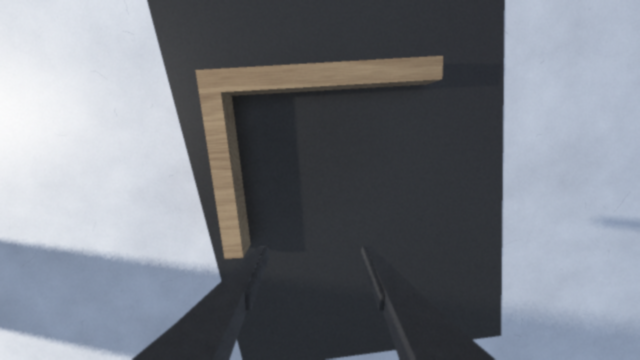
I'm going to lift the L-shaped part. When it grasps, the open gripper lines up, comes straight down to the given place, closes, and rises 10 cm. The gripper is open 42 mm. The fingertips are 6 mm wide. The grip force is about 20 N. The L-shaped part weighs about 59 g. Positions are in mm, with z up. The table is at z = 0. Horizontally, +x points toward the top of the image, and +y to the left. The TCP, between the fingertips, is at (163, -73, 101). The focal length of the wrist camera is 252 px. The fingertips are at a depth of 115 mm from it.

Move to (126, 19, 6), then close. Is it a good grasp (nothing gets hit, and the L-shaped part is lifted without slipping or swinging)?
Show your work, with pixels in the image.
Open fingertips: (181, 237) and (231, 237)
Their height above the table: 6 mm
Way in: a finger hits the L-shaped part at (226, 242).
Answer: No.
